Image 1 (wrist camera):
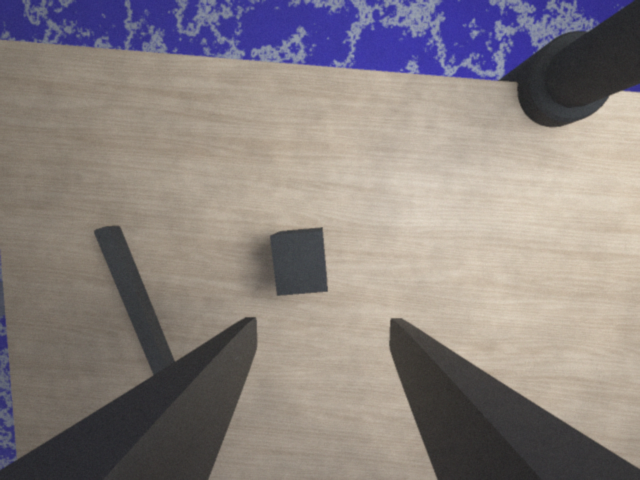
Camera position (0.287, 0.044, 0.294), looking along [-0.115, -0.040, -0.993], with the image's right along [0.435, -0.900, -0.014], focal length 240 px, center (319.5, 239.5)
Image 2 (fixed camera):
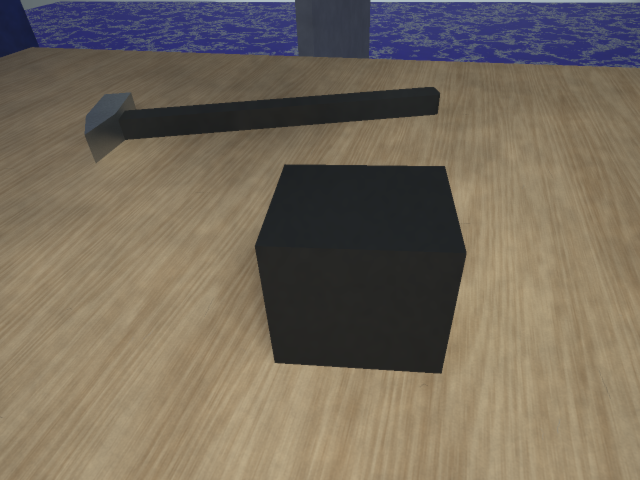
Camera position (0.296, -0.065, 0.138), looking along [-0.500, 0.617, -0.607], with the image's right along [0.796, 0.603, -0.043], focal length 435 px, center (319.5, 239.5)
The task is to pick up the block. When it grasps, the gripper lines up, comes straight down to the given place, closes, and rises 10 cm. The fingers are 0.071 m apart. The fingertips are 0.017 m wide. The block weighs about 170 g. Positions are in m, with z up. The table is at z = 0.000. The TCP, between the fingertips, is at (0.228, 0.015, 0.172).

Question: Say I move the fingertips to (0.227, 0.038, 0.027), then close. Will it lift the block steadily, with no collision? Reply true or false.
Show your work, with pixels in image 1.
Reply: Open fingertips: (273, 261) and (336, 261)
Their height above the table: 0.027 m
Way in: clear.
The fingers overlap it by 0.030 m from their tips.
Width at the pads: 0.054 m
Once gripped, the pads press on it head-on.
Weight: about 170 g
Center of mass: (301, 258), 0.004 m horizontally from the middle of where it's gripped
The pads can hold that.
Answer: true
